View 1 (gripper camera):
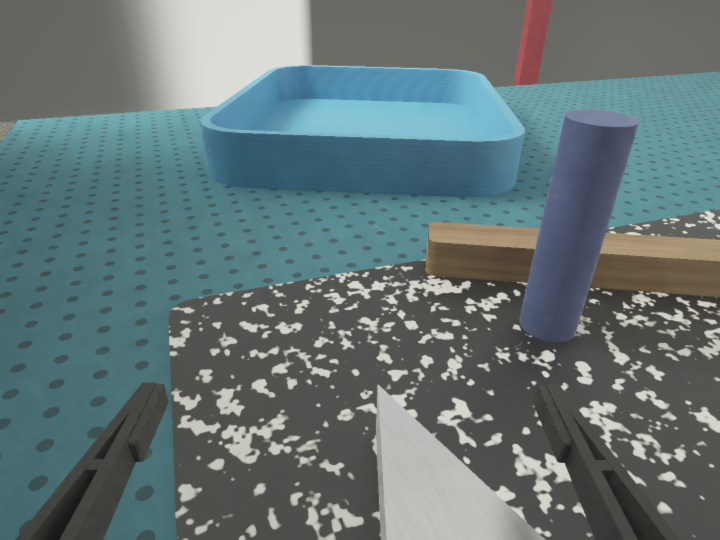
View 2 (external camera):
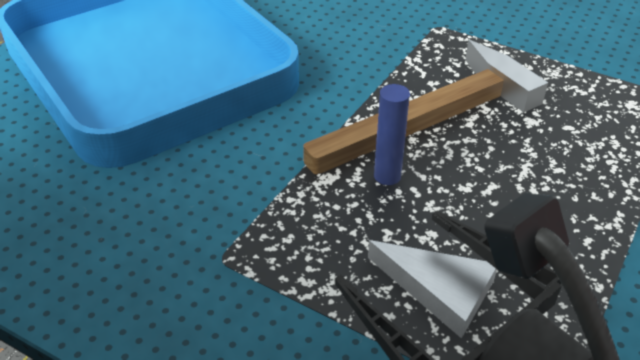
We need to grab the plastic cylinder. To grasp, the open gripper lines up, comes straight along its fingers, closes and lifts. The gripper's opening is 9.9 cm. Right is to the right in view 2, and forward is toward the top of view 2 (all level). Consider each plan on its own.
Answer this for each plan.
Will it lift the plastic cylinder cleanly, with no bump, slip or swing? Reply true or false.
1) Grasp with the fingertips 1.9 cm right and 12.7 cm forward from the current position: false
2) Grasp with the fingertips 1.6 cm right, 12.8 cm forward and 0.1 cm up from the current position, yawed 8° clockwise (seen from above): false
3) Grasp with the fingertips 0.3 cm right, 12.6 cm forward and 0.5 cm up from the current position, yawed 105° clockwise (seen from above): false
